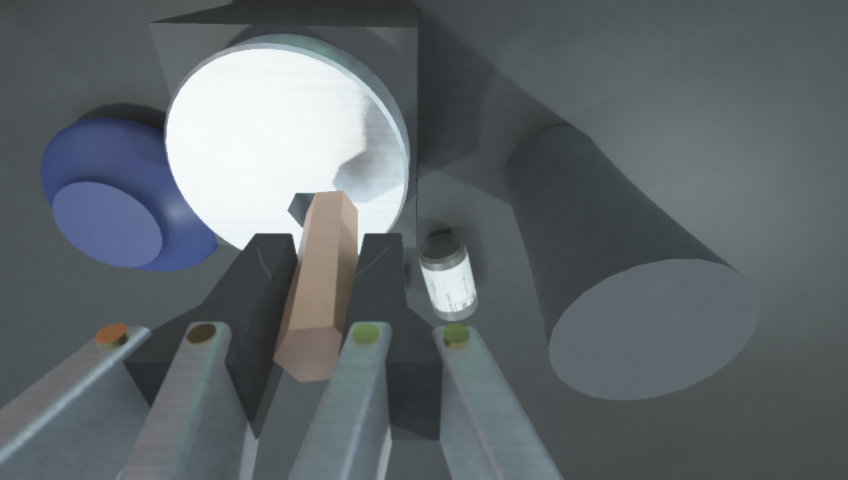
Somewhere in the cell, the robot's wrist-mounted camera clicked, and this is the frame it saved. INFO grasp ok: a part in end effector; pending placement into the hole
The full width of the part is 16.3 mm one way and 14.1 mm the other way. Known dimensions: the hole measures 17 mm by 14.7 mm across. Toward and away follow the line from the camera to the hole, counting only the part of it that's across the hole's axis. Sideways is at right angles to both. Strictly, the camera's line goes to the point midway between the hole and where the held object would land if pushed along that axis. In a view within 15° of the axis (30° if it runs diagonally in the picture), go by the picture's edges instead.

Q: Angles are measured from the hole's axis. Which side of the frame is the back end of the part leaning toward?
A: Right
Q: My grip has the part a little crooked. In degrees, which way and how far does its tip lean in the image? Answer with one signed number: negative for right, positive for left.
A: 6°
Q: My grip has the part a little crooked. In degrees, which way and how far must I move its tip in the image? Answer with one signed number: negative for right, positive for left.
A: -6°
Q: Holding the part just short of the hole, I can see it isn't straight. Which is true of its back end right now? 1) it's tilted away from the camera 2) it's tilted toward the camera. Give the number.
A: 2
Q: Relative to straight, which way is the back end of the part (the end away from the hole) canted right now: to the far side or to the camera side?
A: Camera side
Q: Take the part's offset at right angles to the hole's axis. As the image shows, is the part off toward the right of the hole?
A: Yes
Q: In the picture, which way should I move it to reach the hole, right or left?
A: left
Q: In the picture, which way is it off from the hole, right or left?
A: right
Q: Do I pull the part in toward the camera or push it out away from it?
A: Push it out away from the camera, 11 mm.
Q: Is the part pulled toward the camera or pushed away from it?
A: pulled
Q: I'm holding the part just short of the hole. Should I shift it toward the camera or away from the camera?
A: I should shift it away from the camera.
